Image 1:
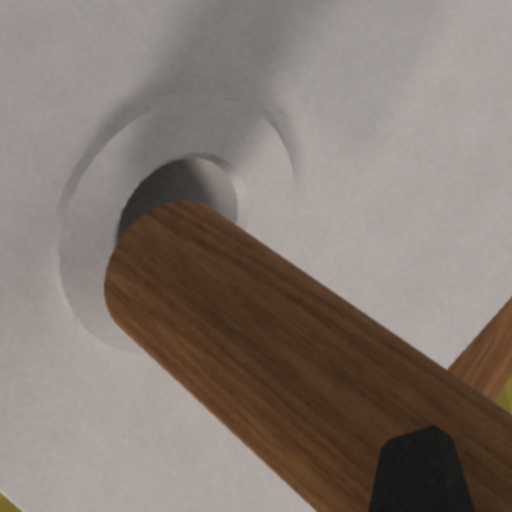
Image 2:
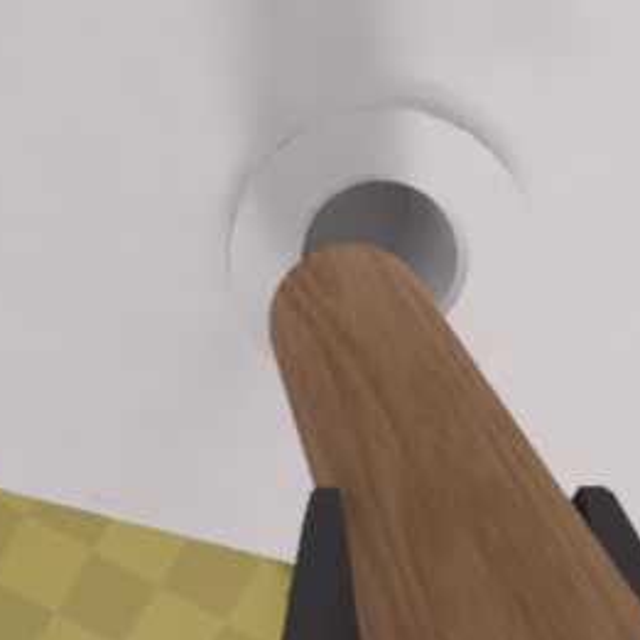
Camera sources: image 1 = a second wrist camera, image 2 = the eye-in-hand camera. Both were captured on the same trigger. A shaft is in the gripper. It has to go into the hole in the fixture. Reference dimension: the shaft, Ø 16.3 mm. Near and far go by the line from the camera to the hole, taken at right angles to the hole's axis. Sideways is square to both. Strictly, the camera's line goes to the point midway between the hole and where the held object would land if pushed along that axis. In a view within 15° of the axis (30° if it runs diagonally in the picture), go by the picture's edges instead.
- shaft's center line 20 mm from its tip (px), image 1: (276, 355)
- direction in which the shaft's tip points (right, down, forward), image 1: [-0.52, -0.27, 0.81]
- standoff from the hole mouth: 7.5 mm

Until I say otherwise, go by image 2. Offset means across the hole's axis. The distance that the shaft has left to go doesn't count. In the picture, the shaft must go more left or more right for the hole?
More right

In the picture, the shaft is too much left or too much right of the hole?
Too much left
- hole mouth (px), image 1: (183, 227)
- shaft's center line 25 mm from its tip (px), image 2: (397, 422)

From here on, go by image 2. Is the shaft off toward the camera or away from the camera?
away from the camera
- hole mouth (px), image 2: (381, 259)
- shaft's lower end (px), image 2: (349, 323)
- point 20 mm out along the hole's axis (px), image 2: (421, 321)
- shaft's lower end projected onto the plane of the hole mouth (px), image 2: (337, 299)
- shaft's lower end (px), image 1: (170, 270)
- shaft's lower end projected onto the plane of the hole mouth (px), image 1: (136, 243)
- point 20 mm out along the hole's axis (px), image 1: (284, 301)

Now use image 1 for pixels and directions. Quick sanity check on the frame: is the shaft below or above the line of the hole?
Below

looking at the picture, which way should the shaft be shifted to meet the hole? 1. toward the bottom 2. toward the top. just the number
2
